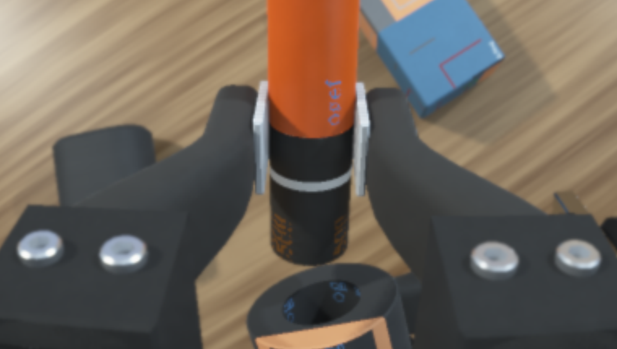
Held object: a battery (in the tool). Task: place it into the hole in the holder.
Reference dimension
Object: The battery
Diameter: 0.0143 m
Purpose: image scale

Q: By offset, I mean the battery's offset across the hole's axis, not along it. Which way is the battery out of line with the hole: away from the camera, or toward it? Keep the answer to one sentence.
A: It is out of line away from the camera.
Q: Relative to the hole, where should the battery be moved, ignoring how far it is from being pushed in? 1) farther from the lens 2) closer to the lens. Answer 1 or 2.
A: 2
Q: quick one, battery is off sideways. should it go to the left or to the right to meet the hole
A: to the left
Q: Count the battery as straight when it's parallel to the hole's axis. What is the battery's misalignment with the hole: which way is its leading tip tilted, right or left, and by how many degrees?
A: Left, 13.1 degrees
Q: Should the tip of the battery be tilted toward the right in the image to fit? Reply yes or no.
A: yes
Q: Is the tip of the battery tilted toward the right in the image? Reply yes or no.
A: no
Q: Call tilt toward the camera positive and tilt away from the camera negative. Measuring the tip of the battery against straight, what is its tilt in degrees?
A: -11.8°
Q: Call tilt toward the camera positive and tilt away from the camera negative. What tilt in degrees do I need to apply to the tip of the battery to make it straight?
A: +11.8°
